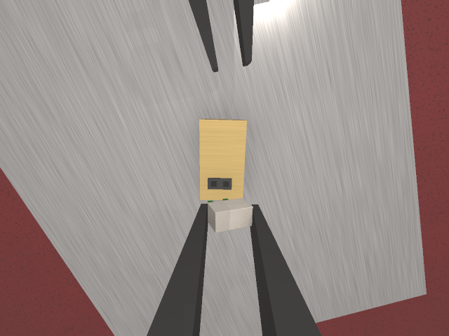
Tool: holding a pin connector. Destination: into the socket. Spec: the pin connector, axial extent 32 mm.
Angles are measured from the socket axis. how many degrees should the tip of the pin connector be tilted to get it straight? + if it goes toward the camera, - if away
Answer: +6°
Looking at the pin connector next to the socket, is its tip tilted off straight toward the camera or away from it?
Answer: Its tip is tilted off away from the camera.
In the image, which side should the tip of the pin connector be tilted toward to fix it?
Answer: Right
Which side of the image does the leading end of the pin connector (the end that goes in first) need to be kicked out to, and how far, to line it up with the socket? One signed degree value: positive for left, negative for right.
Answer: -20°
